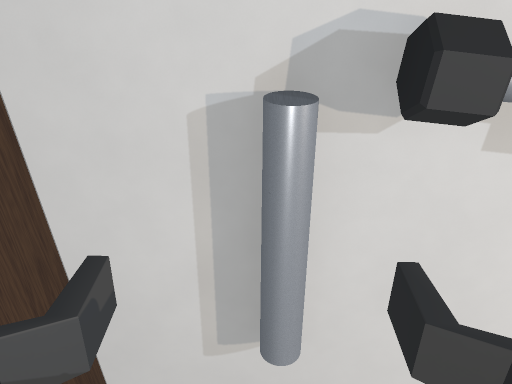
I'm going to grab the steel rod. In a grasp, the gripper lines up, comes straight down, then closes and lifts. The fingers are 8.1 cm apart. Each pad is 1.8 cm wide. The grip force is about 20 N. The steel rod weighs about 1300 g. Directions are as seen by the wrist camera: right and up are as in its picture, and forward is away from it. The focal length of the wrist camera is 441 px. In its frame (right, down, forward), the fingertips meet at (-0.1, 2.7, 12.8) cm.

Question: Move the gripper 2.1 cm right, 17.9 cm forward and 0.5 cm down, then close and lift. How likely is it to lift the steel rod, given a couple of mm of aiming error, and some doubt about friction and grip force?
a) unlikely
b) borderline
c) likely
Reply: c

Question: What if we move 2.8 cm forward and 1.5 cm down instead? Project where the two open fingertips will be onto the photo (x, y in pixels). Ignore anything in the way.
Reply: (138, 308) and (367, 312)
